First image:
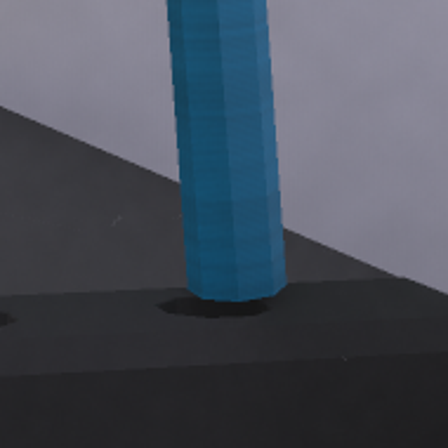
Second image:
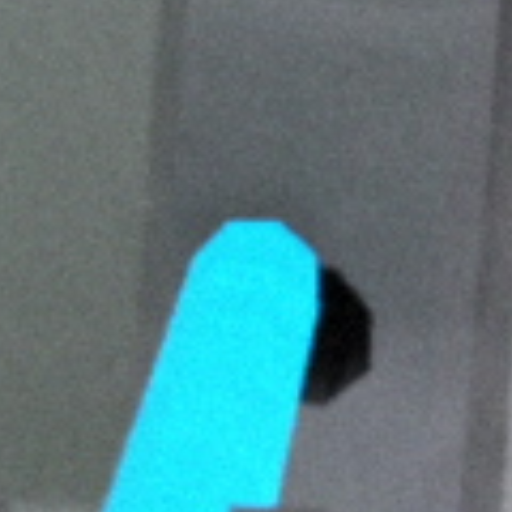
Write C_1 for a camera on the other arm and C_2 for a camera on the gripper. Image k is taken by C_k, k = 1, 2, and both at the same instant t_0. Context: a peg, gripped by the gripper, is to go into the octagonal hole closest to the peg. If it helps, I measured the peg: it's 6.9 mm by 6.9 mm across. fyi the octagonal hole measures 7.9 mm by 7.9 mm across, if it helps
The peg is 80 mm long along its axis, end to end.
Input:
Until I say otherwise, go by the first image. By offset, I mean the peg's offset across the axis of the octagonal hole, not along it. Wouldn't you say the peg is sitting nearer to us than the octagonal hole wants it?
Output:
No
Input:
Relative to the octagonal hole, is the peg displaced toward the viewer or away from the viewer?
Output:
Away from the viewer
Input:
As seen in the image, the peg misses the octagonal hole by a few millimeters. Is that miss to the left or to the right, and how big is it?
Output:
To the right, 1.8 mm
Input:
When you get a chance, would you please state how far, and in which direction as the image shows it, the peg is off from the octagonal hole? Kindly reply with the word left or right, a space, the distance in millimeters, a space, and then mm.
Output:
right 1.8 mm
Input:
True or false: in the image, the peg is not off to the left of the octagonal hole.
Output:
True
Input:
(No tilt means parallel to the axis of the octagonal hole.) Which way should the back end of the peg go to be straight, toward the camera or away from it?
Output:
Away from the camera, by 6°.
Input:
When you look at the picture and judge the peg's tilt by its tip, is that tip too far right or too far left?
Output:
The tip is too far right.
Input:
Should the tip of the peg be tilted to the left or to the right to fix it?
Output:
The tip should be tilted to the left.
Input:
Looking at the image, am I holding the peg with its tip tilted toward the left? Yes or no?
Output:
No
